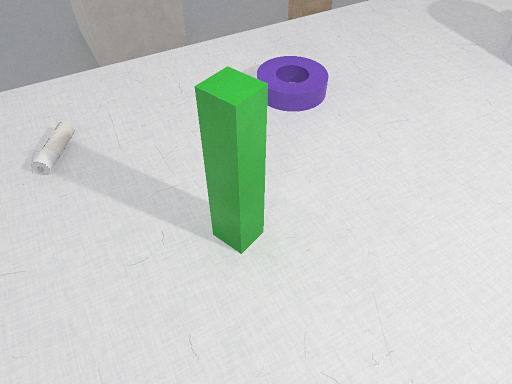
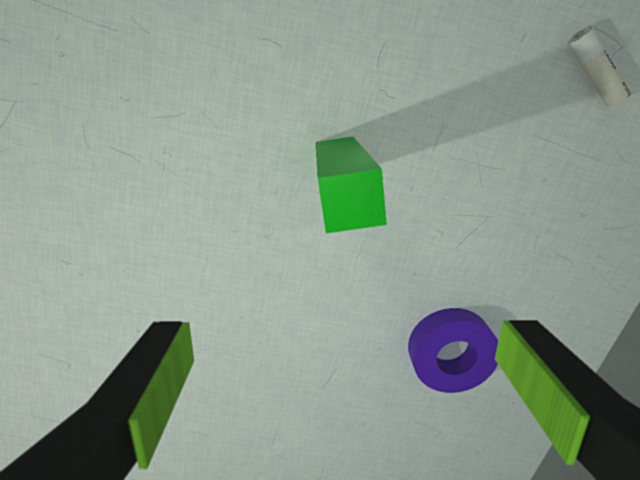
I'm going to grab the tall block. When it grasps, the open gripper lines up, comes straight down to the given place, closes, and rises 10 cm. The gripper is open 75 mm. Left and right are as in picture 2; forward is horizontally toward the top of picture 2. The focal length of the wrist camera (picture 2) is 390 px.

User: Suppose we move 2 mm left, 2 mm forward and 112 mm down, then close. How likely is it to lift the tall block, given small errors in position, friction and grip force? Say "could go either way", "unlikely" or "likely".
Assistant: likely

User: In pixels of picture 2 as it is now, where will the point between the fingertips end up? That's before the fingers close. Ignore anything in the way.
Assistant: (325, 205)

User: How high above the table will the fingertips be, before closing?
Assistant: 77 mm

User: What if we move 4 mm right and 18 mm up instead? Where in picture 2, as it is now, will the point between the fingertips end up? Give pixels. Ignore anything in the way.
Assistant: (375, 395)

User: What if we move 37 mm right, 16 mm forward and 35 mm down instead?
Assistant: (456, 231)

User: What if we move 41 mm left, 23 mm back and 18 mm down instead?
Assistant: (205, 368)

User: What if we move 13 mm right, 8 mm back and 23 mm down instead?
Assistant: (380, 317)
